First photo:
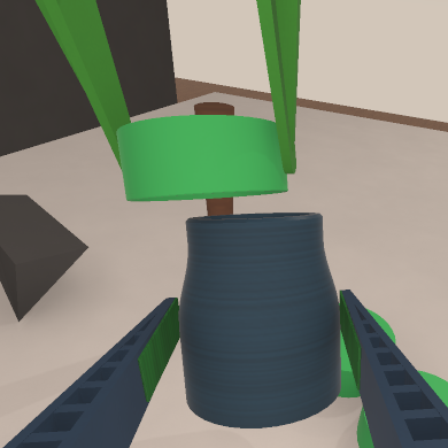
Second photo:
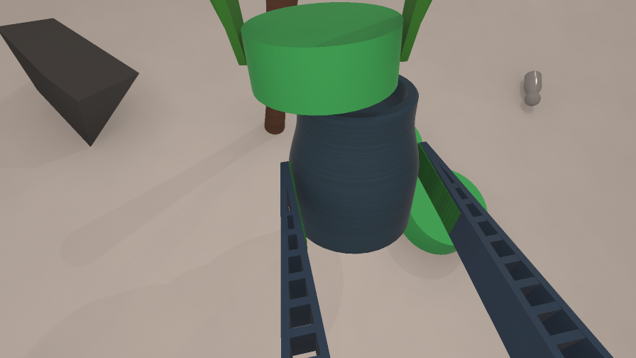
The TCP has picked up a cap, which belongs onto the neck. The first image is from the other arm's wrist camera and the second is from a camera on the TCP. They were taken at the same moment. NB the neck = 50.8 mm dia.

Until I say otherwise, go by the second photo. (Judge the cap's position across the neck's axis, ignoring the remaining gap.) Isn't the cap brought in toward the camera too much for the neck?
Yes

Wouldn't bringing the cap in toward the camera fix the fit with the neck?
No

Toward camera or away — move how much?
9.7 mm away from the camera.

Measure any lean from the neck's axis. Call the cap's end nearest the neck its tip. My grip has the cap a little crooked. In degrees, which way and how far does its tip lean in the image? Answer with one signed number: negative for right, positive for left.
-2°

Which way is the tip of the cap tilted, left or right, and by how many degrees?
Right, 2 degrees

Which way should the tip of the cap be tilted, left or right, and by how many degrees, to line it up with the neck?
Left, 2 degrees

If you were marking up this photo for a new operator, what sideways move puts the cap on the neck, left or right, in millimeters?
Right, 12.8 mm
